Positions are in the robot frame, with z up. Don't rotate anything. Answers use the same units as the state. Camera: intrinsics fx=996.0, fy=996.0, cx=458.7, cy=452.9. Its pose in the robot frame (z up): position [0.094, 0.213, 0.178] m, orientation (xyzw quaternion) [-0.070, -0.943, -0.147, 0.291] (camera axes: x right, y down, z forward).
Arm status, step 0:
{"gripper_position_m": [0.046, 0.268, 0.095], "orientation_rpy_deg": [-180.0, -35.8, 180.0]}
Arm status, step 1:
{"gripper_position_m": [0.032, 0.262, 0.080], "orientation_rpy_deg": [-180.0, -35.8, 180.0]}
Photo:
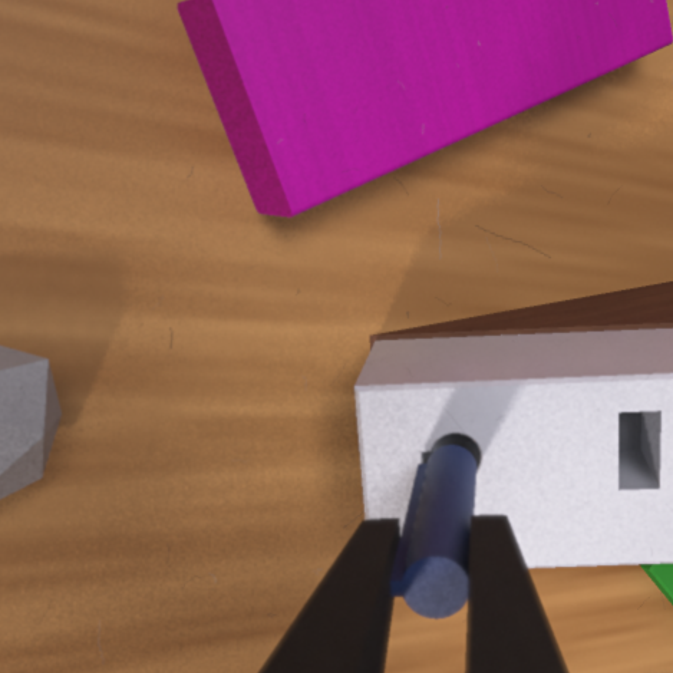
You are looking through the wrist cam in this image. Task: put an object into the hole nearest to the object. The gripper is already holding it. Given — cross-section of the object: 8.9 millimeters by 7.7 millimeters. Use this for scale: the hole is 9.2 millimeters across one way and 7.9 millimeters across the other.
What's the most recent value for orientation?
[-180.0, -35.8, 180.0]
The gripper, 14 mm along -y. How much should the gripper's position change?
[0.000, -0.014, 0.000]
